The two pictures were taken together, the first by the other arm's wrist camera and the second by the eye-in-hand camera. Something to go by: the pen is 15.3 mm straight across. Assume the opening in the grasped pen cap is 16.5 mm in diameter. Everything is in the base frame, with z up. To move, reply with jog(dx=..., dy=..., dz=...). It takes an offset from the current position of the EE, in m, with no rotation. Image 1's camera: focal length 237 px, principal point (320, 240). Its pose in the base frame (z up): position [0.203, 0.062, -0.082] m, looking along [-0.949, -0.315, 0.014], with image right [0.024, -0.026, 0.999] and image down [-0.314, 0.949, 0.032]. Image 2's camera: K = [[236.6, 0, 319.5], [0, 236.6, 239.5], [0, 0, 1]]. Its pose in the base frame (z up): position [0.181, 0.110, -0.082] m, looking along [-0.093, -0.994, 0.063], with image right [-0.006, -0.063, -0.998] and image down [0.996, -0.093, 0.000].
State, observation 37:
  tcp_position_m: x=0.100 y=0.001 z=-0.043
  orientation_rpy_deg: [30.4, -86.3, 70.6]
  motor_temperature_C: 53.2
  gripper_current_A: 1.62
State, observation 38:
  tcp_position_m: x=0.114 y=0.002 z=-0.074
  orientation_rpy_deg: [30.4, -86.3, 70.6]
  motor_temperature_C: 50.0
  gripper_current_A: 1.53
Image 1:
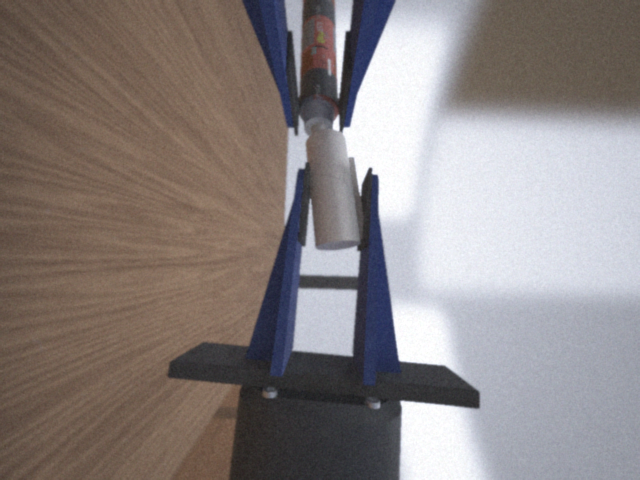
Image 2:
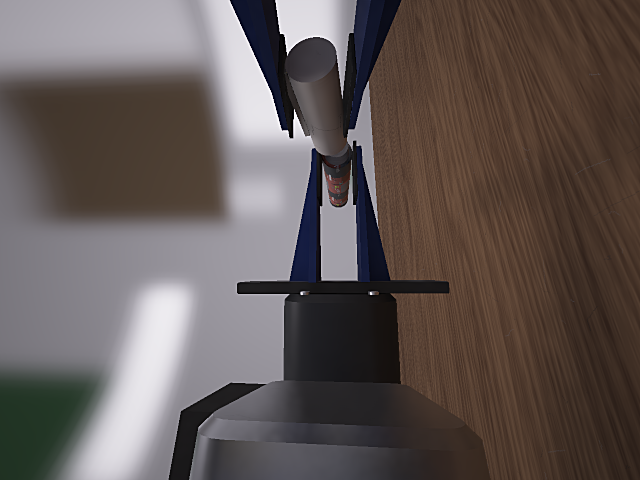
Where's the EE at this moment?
x=0.114 y=0.002 z=-0.074
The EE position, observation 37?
x=0.100 y=0.001 z=-0.043
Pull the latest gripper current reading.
1.53 A
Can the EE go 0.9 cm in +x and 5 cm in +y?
jog(dx=0.009, dy=0.050, dz=0.000)
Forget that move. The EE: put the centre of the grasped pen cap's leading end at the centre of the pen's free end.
jog(dx=-0.001, dy=-0.002, dz=-0.003)
